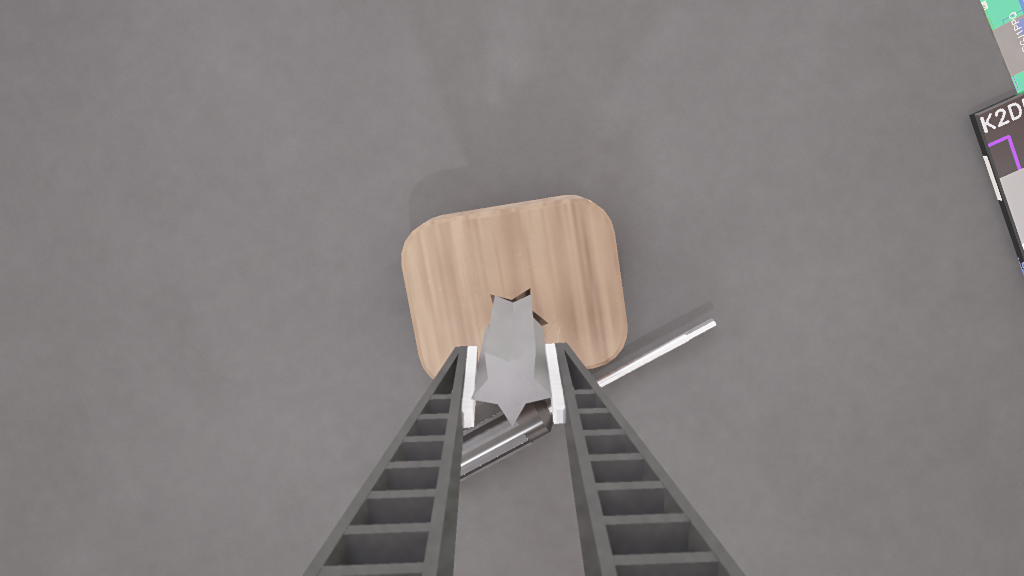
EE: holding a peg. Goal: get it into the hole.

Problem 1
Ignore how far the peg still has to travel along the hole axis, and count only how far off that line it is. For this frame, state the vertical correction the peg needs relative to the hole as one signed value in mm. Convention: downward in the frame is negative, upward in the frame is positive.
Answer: -1.2 mm
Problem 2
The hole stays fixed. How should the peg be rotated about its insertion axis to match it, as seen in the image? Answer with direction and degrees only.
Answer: counterclockwise 8 degrees
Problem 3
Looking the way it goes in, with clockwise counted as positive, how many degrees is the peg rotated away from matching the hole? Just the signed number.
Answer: +8
